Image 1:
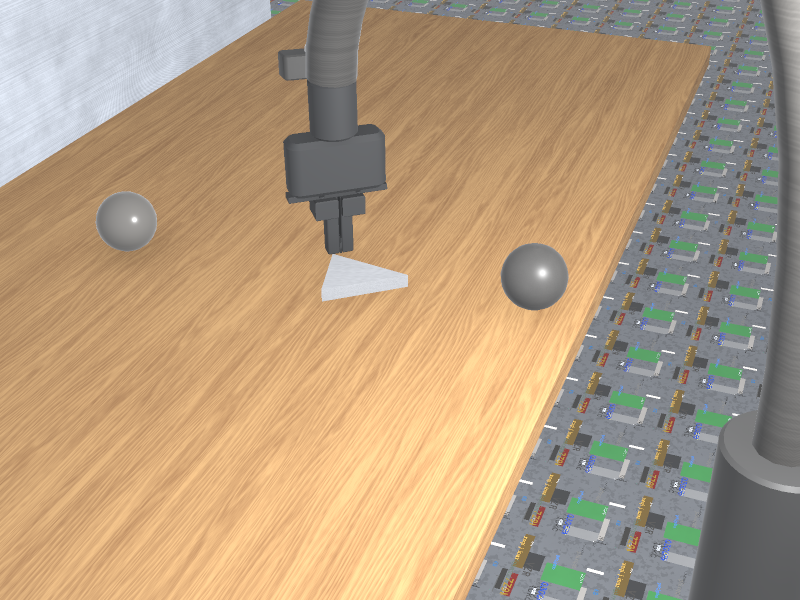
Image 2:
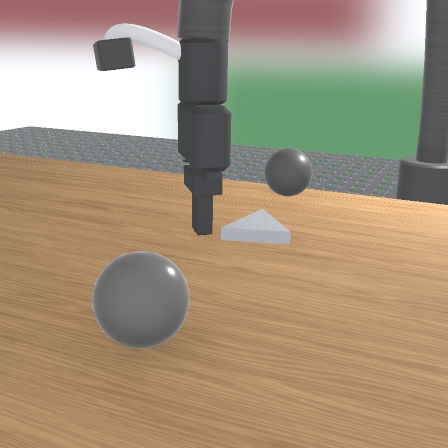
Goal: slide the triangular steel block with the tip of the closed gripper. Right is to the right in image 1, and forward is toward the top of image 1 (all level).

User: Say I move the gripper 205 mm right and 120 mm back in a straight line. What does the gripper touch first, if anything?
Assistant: The ball
